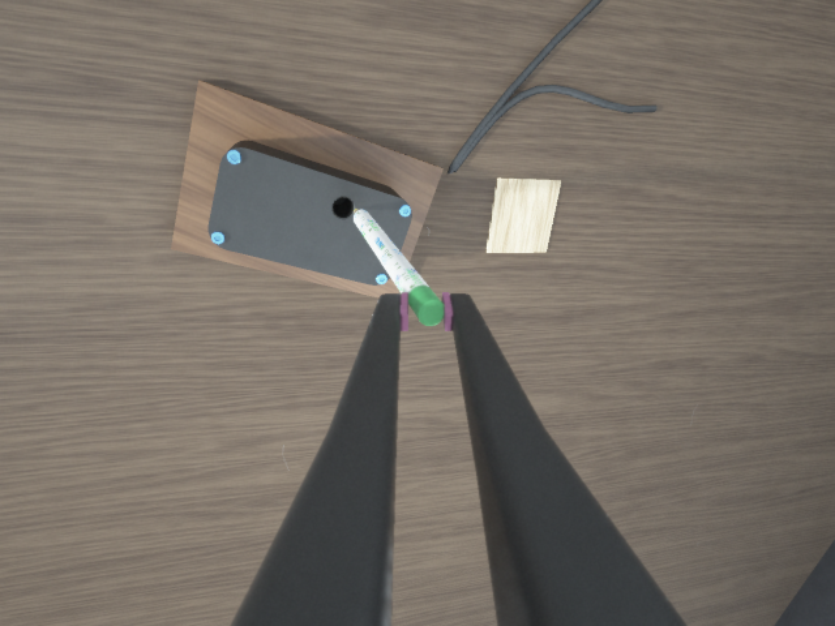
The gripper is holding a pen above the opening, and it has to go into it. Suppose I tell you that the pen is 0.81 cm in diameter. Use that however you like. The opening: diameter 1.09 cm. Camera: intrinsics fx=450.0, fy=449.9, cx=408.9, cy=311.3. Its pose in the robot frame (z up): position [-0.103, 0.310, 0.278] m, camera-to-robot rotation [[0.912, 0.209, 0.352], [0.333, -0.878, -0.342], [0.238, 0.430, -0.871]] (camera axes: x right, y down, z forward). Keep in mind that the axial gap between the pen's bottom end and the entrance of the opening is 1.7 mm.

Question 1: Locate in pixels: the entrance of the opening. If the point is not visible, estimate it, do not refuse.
(343, 208)
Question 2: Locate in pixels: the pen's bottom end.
(355, 209)
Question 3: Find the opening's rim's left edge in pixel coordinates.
(333, 208)
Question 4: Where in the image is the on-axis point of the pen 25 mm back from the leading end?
(364, 221)
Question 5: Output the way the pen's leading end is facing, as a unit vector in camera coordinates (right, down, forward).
[-0.27, -0.42, 0.86]
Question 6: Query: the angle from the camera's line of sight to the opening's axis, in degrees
14
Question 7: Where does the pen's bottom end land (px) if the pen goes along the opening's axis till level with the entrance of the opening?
(354, 208)
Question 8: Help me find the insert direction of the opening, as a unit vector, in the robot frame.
[0.00, 0.00, -1.00]
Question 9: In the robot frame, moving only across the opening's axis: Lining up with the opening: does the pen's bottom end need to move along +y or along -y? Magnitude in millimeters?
1.4 mm -y
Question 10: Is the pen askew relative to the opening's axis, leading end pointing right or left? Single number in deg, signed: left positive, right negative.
2
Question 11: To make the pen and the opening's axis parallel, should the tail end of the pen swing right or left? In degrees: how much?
2° left
